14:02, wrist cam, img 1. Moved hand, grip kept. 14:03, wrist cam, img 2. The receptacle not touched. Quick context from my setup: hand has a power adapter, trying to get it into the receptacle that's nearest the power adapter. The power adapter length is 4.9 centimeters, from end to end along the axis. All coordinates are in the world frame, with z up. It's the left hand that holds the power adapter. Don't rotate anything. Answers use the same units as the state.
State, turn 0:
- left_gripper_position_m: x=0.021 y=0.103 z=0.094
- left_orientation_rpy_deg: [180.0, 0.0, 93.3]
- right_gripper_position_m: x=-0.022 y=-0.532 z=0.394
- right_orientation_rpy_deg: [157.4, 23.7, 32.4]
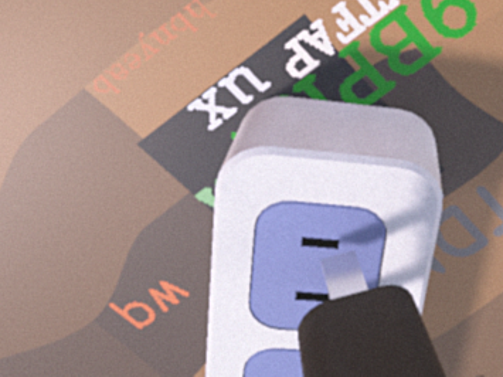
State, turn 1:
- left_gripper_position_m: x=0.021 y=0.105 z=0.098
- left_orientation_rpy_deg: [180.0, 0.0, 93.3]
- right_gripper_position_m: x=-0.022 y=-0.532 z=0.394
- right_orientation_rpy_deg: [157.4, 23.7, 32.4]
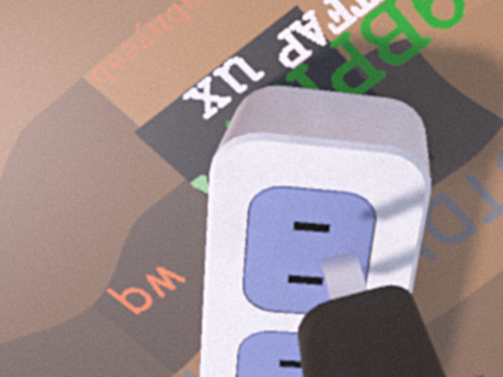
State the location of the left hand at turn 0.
x=0.021 y=0.103 z=0.094
